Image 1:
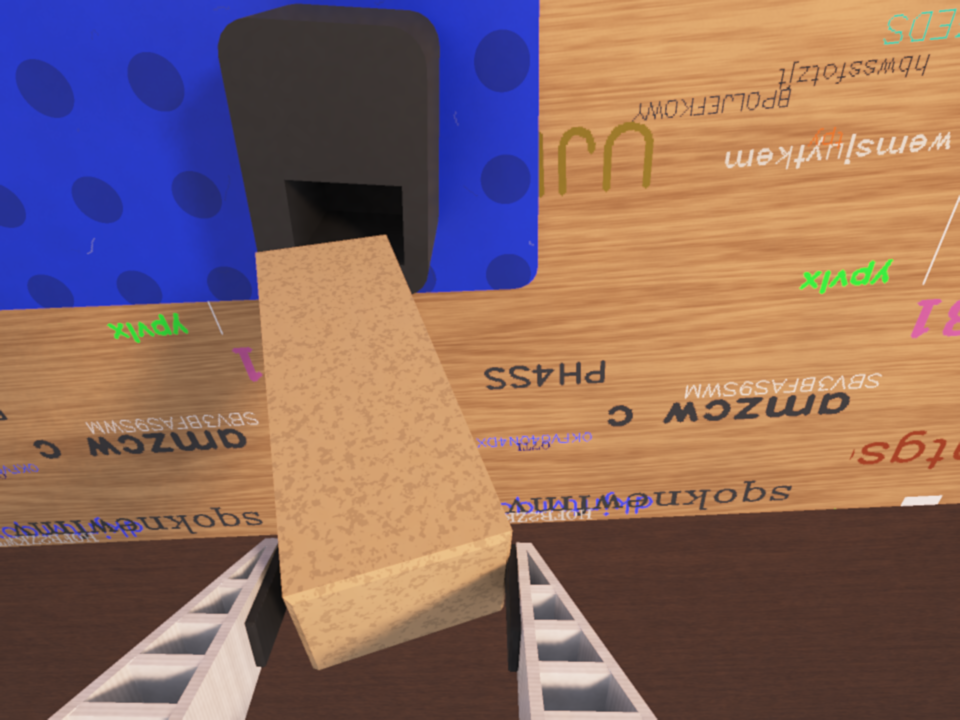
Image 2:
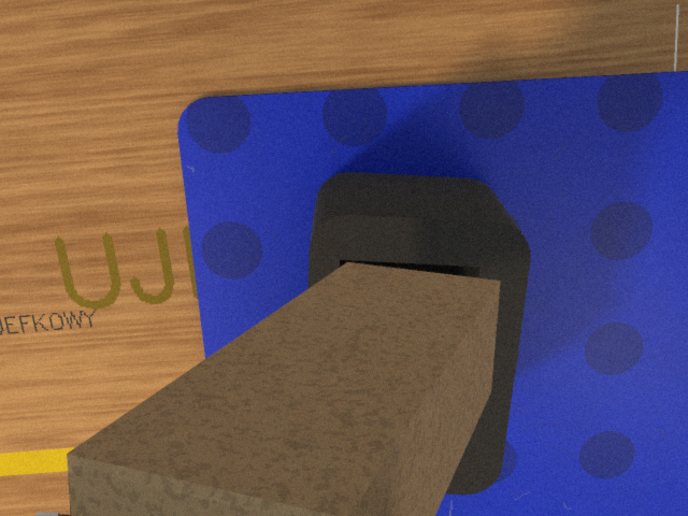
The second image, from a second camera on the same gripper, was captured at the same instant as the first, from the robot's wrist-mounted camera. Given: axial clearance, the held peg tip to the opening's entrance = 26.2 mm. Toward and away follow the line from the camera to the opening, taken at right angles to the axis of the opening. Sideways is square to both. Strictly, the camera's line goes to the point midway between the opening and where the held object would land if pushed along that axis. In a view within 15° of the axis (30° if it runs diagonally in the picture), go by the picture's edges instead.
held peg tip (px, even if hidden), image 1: (329, 281)
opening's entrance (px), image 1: (347, 224)
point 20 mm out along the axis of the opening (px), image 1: (333, 249)
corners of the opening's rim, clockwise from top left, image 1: (284, 179), (402, 186), (404, 265), (296, 259)
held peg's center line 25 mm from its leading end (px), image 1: (341, 329)
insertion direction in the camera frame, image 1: [0.02, -0.59, 0.81]
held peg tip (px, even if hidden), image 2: (419, 325)
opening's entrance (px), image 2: (405, 311)
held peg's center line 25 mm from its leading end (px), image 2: (390, 359)
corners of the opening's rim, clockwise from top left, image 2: (339, 259), (480, 266), (469, 360), (334, 354)
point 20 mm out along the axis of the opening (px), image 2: (411, 342)
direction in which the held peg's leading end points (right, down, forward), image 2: [0.34, -0.22, 0.91]
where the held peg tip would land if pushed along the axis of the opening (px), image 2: (411, 285)
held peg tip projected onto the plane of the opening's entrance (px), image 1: (346, 245)

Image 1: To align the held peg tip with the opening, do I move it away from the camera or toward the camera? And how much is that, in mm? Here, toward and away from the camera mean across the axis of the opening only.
7.2 mm toward

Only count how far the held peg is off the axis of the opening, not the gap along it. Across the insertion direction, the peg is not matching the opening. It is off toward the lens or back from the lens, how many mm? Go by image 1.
Back from the lens, 7.2 mm.

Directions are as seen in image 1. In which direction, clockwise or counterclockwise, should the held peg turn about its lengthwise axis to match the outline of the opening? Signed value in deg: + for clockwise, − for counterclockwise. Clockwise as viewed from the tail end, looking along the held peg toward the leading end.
2.1

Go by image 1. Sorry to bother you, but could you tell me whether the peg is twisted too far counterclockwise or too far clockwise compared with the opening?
Counterclockwise

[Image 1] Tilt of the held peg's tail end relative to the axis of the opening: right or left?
right

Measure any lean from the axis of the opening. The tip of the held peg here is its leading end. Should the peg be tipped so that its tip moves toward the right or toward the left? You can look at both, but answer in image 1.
Its tip should move toward the right.

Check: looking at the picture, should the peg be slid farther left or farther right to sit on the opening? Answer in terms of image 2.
Farther left

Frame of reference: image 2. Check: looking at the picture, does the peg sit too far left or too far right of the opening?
Too far right
